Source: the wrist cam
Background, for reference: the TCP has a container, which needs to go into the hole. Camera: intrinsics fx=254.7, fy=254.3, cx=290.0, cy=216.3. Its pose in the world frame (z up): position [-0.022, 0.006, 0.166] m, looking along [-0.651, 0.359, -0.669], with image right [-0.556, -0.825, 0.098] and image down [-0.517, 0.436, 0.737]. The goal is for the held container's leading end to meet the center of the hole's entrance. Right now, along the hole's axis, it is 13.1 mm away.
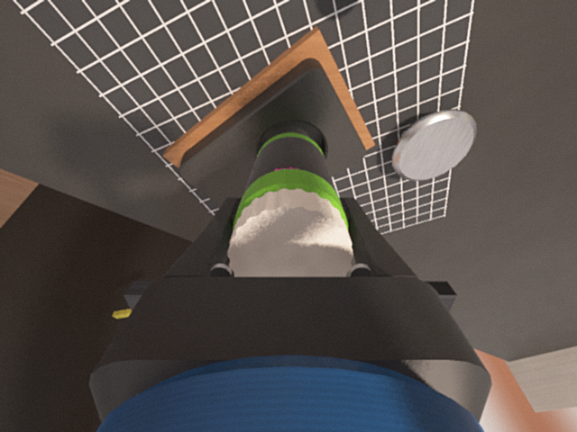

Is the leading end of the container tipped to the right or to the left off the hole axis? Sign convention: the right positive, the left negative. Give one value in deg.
3

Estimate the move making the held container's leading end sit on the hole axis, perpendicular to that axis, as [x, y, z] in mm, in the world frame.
[-1.2, -1.8, 0.0]

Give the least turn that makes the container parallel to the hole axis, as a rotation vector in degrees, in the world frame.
[-5, -17, 0]

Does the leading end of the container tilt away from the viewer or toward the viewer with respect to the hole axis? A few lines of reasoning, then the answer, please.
If it were straight, the container would be seen about 37° from end-on
It's seen about 20° from end-on
Its tail end leans 37 - 20 = 17° toward the viewer, so its leading end points away from the viewer
So: away

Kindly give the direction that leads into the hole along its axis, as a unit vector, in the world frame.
[0.00, 0.00, -1.00]

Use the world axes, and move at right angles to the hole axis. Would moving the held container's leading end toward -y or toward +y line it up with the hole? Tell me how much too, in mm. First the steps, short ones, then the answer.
Move to the right ≈ 2.2 mm, along [-0.44, -0.90, 0.00]
Move away from the viewer ≈ 0.2 mm, along [-0.90, 0.44, 0.00]
y: 2.2 × -0.9 + 0.2 × 0.44 = -1.9 mm
So: 1.9 mm -y
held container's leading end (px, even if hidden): (290, 167)
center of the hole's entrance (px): (291, 154)
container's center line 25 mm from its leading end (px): (290, 183)
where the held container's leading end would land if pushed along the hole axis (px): (288, 155)
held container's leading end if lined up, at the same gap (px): (294, 167)
